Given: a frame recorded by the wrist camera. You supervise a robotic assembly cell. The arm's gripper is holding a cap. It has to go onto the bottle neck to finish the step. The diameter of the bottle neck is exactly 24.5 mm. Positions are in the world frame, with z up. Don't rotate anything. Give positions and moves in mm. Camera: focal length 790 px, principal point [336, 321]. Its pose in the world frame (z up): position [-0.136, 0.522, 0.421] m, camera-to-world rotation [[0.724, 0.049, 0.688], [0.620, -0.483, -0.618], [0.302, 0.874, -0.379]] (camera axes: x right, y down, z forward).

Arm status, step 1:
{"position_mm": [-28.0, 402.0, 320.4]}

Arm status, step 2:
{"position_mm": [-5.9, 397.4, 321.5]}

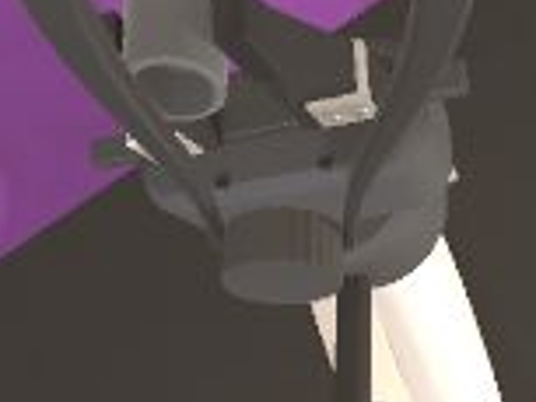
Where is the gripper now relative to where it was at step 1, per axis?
[22.1, -4.6, 1.1]

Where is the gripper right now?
[-5.9, 397.4, 321.5]

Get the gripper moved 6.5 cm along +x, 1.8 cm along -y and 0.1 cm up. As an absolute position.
[59.1, 379.4, 322.5]
